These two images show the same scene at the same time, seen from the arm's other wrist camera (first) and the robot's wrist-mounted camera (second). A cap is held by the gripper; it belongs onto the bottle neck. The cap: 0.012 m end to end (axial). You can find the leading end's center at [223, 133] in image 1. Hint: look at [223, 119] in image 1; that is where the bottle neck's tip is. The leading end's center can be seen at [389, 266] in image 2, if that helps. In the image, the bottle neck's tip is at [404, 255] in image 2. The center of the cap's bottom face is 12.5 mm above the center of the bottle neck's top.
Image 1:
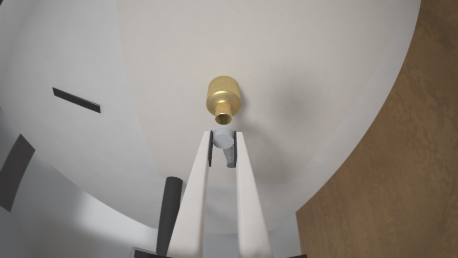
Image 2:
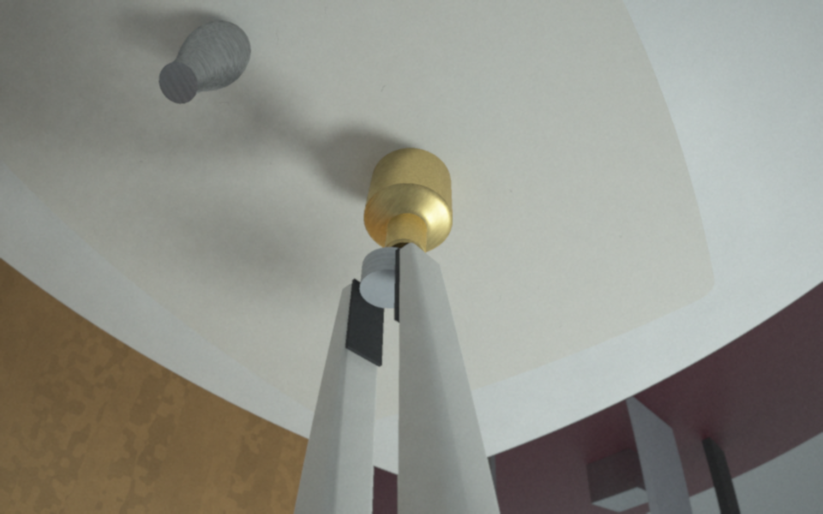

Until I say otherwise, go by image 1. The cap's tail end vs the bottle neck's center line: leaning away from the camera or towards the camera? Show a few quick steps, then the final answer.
If it were straight, the cap would be seen about 49° from end-on
It's seen about 45° from end-on
Its tail end leans 49 - 45 = 4° towards the camera, so its leading end points away from the camera
=> towards
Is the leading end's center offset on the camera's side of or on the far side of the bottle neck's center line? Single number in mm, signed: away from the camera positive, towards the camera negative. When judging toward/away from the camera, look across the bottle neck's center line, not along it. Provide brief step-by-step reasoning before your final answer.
Image 1: leading end at [223, 133], bottle neck at [223, 119]
Image 2: leading end at [389, 266], bottle neck at [404, 255]
Let g be the gap along the axis, d the offset away from image 1's camera, and s the offset to the right in image 1
s ≈ 0.3 mm
In image 1 it looks 13.8 mm out along the axis: 0.7 g + 0.71 d = 13.8
In image 2 it looks 4.8 mm out along the axis: 0.66 g - 0.52 d + 0.54 s = 4.8
Solving: g = 12.6 mm, d = 7.0 mm
=> 7.0
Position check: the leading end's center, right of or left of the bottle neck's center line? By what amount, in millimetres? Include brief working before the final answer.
Leading end at [223, 133], bottle neck at [223, 119]
Gap along the axis ≈ 12.5 mm
Pushed straight on, it lands at [223, 124]
Its miss has a component of 0.3 px right
Scale that way ≈ 0.96 px/mm
Offset = 0.3 / 0.96 = 0.3 mm
=> right, 0.3 mm
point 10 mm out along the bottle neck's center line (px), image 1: [223, 126]
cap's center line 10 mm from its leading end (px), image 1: [223, 140]
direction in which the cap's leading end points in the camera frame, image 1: [0.00, -0.69, 0.72]
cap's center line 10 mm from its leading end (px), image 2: [389, 286]
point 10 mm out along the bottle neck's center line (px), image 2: [403, 272]
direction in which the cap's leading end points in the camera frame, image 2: [0.00, -0.69, 0.72]
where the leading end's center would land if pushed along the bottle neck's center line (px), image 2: [392, 245]
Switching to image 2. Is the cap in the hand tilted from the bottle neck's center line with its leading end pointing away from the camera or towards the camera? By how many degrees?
towards, 2 deg
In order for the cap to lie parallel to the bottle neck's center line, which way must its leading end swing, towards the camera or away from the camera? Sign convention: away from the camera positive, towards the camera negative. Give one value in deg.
2
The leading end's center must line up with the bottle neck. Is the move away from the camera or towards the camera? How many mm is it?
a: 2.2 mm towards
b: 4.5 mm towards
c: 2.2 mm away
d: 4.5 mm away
d
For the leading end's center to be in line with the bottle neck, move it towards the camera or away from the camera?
away
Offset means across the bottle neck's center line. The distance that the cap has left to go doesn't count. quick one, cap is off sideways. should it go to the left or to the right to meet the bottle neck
to the right
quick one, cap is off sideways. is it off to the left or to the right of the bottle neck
to the left
